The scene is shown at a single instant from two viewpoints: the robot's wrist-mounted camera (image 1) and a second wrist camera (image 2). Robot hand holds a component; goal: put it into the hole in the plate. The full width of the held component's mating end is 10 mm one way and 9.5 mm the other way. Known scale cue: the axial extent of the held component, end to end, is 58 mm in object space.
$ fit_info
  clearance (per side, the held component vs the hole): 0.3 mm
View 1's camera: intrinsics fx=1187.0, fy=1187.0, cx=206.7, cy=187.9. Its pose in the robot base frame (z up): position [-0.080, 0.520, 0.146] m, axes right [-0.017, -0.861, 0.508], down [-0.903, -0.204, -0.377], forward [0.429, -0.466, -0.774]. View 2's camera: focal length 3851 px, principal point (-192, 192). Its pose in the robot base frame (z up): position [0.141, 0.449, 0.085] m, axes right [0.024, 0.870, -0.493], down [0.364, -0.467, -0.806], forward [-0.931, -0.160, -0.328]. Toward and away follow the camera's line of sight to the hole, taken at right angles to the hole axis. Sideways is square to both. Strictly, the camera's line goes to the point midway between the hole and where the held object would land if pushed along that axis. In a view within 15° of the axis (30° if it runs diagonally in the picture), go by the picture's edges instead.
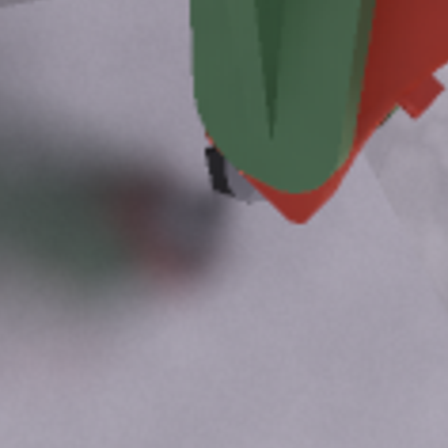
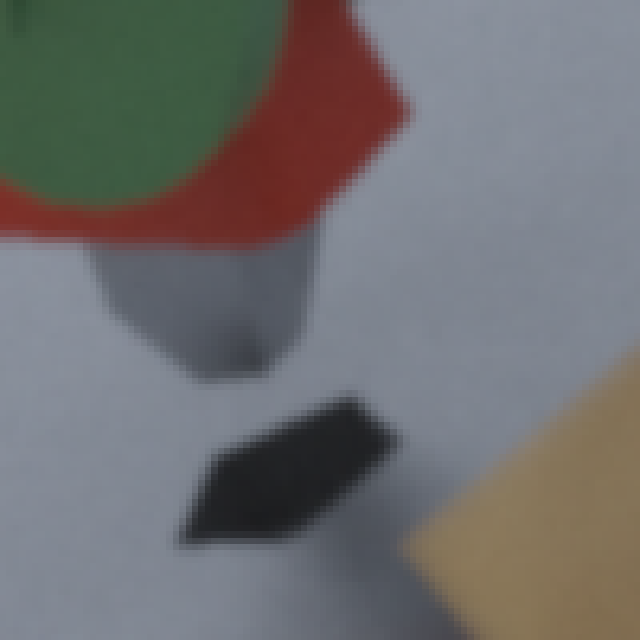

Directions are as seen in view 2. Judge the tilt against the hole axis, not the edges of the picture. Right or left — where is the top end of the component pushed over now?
It is pushed over to the right.
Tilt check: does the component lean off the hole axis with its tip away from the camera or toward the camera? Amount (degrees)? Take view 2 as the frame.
away, 4°
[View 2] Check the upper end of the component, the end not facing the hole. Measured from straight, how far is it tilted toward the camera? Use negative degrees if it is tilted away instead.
4°
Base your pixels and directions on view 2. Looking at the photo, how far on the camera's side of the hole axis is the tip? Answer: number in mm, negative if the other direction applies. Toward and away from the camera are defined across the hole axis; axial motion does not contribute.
-4.7
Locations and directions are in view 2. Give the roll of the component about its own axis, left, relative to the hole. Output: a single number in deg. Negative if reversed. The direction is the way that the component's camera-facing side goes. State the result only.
-17
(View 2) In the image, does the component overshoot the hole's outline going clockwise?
No.
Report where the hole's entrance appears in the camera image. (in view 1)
(234, 169)
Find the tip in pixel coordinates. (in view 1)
(244, 188)
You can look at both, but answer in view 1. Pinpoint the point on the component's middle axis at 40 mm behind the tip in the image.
(385, 31)
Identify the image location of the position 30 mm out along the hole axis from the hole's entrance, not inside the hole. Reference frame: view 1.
(357, 78)
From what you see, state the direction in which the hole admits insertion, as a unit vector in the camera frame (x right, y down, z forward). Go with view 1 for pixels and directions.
[-0.51, 0.38, 0.77]
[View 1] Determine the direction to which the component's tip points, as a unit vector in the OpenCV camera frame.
[-0.38, 0.45, 0.80]
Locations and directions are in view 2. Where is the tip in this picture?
(246, 352)
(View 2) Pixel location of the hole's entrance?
(286, 475)
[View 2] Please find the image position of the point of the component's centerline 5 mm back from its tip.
(208, 254)
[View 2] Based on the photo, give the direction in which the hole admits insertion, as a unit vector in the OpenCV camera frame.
[0.49, 0.81, 0.33]
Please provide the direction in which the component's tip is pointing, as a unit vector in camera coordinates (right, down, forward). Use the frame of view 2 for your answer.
[0.37, 0.84, 0.40]
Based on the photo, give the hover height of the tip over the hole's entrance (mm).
3.6 mm
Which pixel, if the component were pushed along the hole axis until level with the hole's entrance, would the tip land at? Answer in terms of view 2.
(284, 419)
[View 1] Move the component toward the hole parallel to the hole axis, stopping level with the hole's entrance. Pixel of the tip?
(231, 198)
